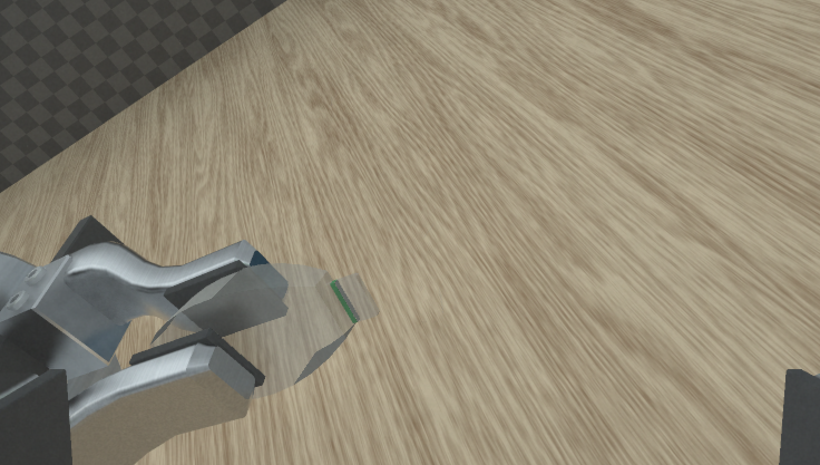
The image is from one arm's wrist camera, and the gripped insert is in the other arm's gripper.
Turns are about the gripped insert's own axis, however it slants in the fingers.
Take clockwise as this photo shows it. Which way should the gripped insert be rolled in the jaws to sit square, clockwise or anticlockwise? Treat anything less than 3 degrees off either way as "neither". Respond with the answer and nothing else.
Anticlockwise
